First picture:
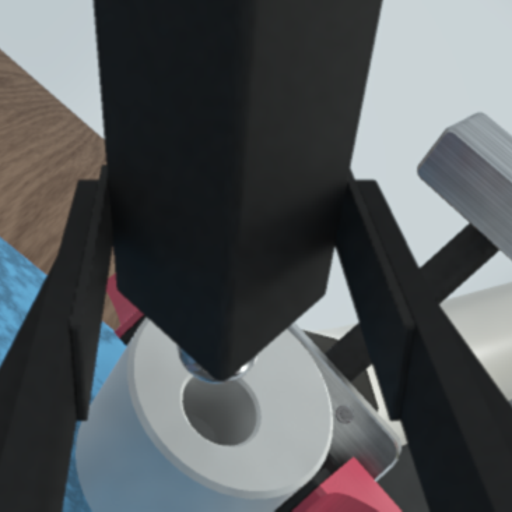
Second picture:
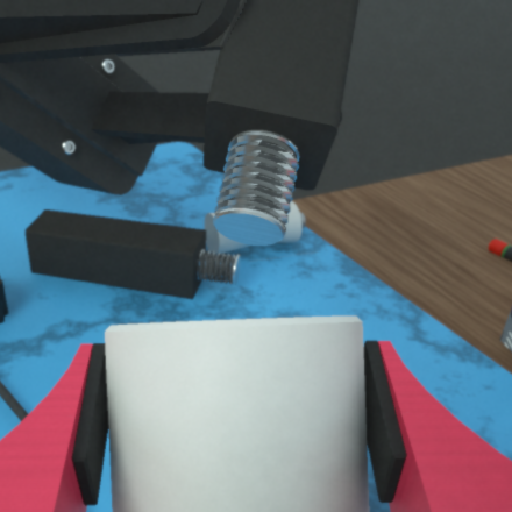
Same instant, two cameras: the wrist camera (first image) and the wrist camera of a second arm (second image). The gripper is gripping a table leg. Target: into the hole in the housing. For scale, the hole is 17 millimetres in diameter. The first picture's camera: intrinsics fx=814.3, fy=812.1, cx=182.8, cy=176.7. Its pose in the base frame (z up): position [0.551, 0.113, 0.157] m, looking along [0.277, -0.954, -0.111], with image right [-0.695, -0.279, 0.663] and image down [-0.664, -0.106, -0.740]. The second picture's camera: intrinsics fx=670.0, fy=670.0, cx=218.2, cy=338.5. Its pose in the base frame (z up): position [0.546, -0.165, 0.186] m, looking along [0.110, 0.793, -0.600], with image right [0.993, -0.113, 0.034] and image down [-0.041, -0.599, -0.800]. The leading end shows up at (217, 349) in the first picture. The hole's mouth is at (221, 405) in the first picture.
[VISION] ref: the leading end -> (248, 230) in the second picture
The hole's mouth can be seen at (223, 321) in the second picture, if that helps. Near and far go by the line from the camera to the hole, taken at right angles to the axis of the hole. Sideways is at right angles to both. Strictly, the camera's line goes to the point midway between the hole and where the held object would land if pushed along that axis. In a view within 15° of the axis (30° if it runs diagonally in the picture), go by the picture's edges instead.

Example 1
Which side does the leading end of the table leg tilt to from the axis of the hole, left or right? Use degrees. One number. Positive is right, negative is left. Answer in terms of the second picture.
-13
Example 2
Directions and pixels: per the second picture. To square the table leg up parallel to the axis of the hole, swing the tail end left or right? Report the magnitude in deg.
left, 13°
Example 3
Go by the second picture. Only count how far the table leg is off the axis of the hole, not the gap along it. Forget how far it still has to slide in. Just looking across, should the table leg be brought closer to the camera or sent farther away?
closer
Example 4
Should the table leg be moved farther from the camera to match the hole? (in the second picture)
No
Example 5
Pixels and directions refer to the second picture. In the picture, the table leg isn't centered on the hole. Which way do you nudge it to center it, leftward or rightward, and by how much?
Leftward, 5.9 mm
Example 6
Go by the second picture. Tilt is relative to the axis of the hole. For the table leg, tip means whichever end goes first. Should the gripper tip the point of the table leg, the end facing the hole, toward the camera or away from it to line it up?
Away from it
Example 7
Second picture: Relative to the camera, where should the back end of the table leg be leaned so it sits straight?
Toward the camera
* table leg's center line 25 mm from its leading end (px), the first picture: (222, 268)
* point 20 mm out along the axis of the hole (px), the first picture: (262, 356)
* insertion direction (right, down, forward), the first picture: [-0.37, 0.66, 0.65]
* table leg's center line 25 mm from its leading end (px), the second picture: (269, 128)
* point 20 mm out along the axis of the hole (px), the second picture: (219, 221)
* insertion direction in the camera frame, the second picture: [0.04, 1.00, 0.02]
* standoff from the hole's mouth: 19.0 mm
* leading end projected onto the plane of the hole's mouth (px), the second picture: (251, 320)
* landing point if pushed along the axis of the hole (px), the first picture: (180, 397)
